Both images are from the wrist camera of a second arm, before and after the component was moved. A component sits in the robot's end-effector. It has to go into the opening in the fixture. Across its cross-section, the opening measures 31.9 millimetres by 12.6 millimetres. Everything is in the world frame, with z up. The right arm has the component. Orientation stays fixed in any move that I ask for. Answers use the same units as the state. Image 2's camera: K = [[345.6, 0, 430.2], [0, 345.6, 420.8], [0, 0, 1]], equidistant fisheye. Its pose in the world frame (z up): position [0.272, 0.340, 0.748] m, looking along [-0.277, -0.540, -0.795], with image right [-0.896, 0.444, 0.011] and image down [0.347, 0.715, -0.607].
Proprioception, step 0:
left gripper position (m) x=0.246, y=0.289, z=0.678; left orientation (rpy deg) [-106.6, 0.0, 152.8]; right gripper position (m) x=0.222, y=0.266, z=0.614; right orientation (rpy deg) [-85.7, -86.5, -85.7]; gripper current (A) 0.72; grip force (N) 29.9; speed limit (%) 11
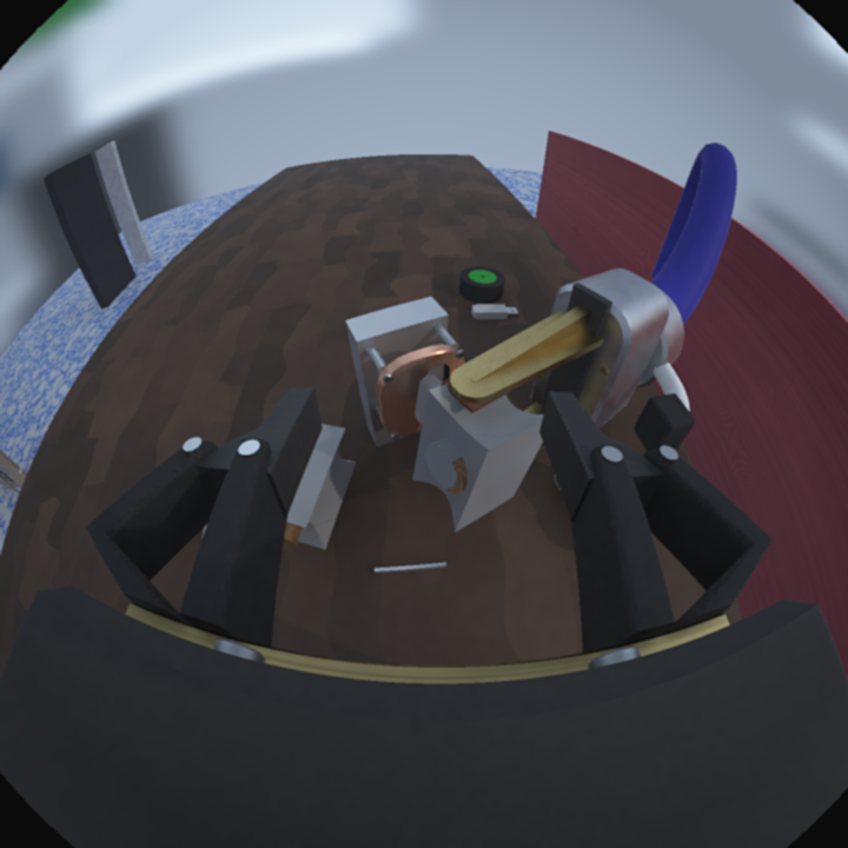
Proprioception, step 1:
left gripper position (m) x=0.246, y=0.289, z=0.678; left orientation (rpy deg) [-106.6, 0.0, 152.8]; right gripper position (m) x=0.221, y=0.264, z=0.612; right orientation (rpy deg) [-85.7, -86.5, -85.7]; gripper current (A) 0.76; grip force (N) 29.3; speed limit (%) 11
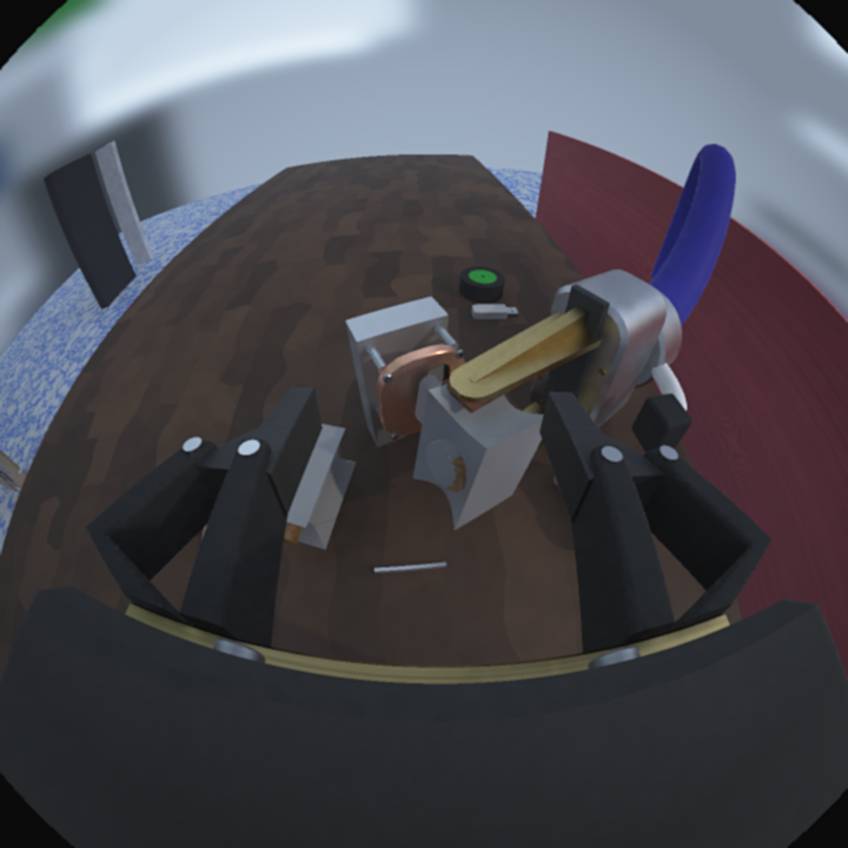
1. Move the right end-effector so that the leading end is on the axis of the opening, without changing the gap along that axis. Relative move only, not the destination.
x=-0.010, y=0.000, z=0.000
